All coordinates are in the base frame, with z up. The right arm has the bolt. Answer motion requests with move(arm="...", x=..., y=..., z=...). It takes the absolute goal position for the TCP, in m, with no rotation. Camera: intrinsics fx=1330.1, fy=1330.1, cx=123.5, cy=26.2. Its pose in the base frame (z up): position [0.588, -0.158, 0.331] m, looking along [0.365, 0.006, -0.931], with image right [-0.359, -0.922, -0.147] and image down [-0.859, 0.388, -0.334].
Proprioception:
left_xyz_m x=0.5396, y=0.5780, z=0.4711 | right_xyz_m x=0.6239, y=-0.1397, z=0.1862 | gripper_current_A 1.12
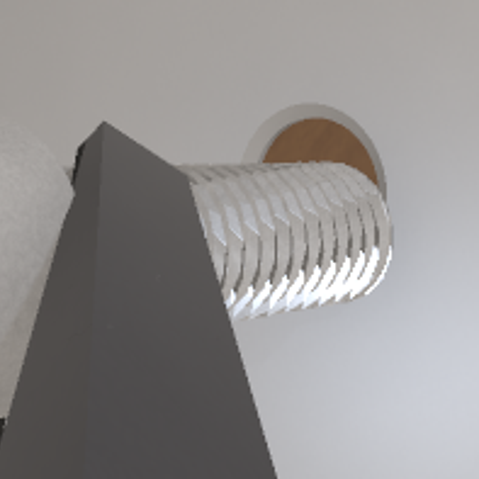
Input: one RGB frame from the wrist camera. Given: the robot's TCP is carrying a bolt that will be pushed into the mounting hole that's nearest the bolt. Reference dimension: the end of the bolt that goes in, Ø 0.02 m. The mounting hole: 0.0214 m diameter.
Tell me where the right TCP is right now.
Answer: x=0.6239, y=-0.1397, z=0.1862
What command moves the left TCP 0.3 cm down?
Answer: move(arm="left", x=0.5396, y=0.5780, z=0.4681)
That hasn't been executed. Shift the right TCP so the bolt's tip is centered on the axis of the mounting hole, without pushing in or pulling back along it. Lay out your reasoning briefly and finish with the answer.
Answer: Now at x=0.6239, y=-0.1397, z=0.1862
Move by x=0.0069, y=0.0012, z=-0.0012
x: 0.6239 + 0.0069 = 0.6308
y: -0.1397 + 0.0012 = -0.1385
z: 0.1862 - 0.0012 = 0.1850
Final answer: move(arm="right", x=0.6308, y=-0.1385, z=0.1850)
